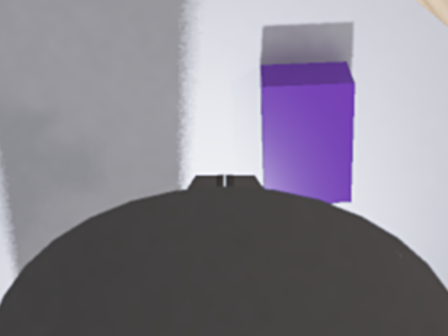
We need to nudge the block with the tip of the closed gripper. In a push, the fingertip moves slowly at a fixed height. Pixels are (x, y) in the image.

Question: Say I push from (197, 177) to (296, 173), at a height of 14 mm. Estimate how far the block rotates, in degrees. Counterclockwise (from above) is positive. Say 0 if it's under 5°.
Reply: 30
